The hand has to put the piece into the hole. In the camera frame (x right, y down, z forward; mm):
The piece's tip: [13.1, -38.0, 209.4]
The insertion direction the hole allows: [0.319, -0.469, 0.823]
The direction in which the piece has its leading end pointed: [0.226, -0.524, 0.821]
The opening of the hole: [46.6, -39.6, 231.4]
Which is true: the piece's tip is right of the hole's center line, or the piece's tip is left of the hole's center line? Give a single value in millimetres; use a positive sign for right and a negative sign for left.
-25.4
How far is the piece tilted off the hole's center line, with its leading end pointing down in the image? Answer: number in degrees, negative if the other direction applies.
-3
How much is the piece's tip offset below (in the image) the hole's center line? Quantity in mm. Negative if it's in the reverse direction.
-9.5
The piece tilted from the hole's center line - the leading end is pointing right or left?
left
